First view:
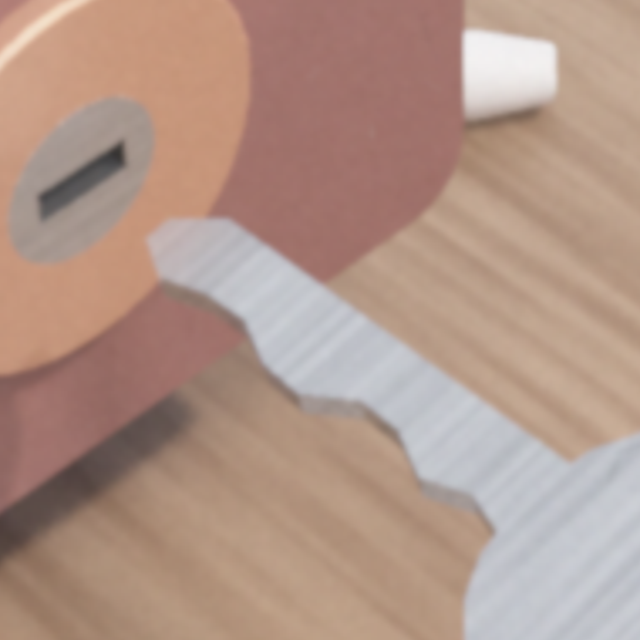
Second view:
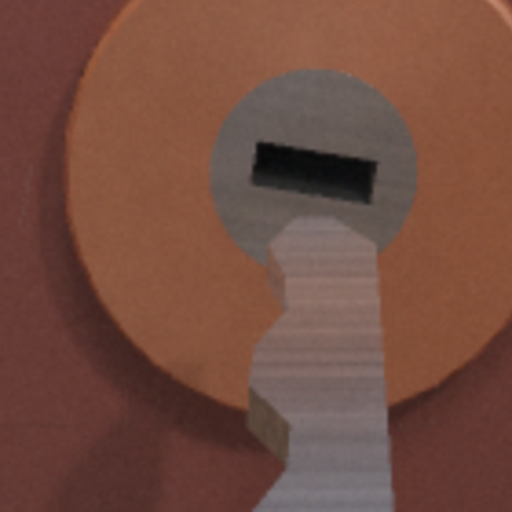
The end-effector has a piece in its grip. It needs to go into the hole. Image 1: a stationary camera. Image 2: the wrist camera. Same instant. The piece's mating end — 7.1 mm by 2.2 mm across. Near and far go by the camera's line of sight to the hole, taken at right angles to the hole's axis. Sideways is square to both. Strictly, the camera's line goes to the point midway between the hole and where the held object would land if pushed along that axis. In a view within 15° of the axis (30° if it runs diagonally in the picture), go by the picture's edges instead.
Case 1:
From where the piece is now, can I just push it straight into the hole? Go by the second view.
Not yet. Twist the piece 9° clockwise, as seen from its tail end. Then push it straight in.
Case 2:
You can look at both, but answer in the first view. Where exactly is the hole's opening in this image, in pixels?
(81, 181)
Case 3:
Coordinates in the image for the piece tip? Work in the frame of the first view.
(160, 238)
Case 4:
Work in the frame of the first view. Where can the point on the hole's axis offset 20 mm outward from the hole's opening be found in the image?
(286, 338)
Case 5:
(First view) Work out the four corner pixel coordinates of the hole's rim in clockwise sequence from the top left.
(36, 194), (123, 137), (126, 167), (39, 224)
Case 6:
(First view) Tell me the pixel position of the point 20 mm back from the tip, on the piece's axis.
(378, 398)
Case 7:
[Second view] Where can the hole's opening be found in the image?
(313, 172)
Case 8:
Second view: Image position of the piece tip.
(313, 236)
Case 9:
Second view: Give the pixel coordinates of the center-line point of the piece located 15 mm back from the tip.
(314, 387)
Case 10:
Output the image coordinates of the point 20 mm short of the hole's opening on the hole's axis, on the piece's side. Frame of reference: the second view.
(306, 355)
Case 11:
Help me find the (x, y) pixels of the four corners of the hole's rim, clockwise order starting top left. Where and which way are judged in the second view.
(257, 140), (378, 160), (370, 205), (249, 184)
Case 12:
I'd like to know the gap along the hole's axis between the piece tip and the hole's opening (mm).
7.7
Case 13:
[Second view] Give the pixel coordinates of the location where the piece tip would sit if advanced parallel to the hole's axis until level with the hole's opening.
(316, 172)
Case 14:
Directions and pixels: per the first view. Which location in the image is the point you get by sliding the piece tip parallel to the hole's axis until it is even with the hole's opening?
(83, 179)
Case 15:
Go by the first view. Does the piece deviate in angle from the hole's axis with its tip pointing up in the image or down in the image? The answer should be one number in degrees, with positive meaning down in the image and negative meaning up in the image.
1
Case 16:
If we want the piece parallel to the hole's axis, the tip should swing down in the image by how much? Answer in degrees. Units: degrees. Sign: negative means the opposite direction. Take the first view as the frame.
-1
